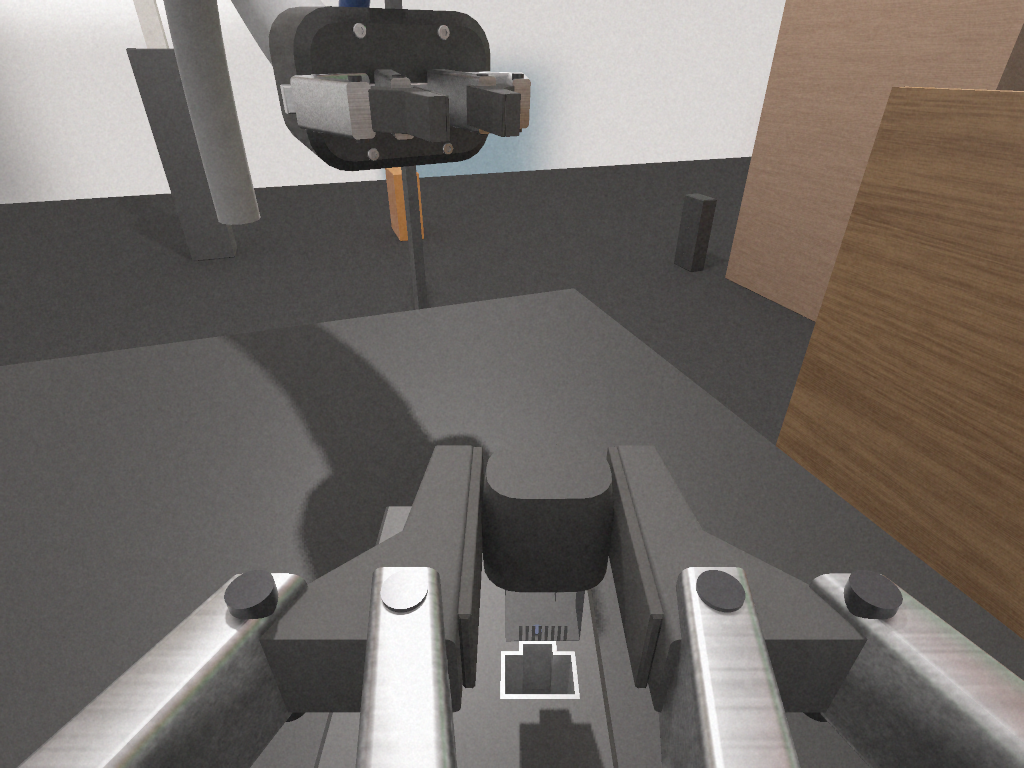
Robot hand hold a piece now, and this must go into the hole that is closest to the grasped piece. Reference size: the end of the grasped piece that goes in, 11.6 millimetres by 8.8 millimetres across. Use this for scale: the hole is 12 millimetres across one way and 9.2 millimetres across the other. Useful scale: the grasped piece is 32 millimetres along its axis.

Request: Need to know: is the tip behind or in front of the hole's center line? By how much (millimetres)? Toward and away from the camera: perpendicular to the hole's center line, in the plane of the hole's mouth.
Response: In front, 0.1 mm
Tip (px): [541, 623]
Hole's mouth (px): [539, 674]
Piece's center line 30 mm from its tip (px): [547, 483]
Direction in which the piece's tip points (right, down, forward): [0.00, 0.85, 0.52]
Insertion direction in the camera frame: [0.00, 0.86, 0.52]
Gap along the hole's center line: 14.7 mm
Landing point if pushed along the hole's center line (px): [539, 675]
